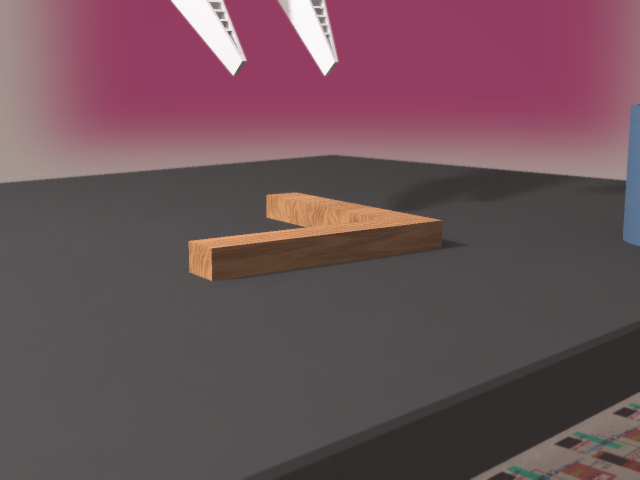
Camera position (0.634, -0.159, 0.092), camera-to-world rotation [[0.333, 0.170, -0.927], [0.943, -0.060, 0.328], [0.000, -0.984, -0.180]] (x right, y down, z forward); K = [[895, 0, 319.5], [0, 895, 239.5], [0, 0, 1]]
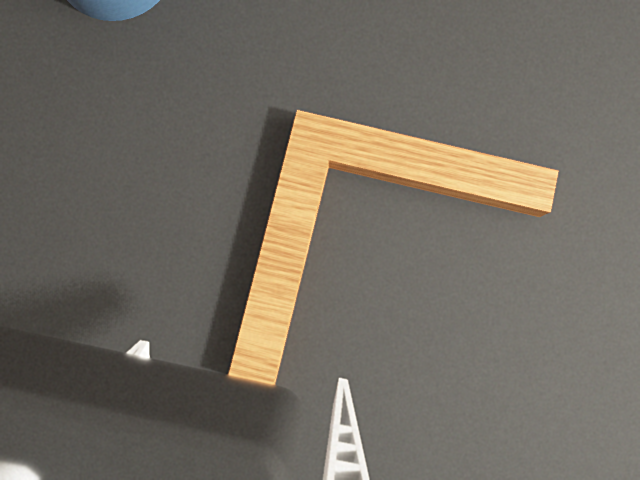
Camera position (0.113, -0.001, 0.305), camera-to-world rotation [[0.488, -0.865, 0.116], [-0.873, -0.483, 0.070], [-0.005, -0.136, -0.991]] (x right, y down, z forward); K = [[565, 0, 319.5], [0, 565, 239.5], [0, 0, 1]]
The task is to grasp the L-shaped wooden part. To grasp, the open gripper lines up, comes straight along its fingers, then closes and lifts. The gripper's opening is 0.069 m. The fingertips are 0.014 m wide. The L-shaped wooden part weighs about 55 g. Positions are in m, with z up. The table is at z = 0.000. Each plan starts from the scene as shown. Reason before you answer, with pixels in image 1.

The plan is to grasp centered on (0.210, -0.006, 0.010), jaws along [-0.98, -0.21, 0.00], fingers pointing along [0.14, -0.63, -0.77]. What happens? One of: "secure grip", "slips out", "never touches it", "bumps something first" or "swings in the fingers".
Open fingertips: (292, 229) and (364, 250)
Their height above the table: 0.010 m
Way in: clear.
The fingers overlap it by 0.012 m from their tips.
Width at the pads: 0.023 m
Once gripped, the pads press on it head-on.
Weight: about 55 g
Center of mass: (329, 230)
The pads can hold that.
Answer: secure grip

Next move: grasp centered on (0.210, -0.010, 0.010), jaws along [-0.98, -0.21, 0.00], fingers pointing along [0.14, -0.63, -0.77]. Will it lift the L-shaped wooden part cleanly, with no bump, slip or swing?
Open fingertips: (283, 230) and (354, 251)
Their height above the table: 0.010 m
Way in: clear.
The fingers overlap it by 0.013 m from their tips.
Width at the pads: 0.023 m
Once gripped, the pads press on it head-on.
Weight: about 55 g
Center of mass: (329, 230)
The pads can hold that.
Answer: Yes

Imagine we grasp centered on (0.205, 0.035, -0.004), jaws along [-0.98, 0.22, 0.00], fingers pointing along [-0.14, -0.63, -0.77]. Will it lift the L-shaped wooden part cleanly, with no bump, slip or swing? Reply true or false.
Open fingertips: (382, 247) and (408, 273)
Their height above the table: -0.004 m
Way in: a finger hits the L-shaped wooden part at (407, 213).
Answer: false

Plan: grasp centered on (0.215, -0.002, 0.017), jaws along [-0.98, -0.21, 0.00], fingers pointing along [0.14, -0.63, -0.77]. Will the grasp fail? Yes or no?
Open fingertips: (301, 218) and (375, 237)
Their height above the table: 0.017 m
Way in: clear.
The fingers overlap it by 0.003 m from their tips.
Width at the pads: 0.023 m
Once gripped, the pads press on it about 5° from head-on.
Weight: about 55 g
Center of mass: (329, 230)
The pads can hold that.
Answer: No

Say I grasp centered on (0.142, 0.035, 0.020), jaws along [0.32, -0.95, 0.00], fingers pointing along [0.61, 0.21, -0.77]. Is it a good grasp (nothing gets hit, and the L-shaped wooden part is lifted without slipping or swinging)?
Open fingertips: (305, 203) and (394, 194)
Their height above the table: 0.020 m
Way in: clear.
Between the pads: nothing. They close 0.001 m short of it.
Answer: No.
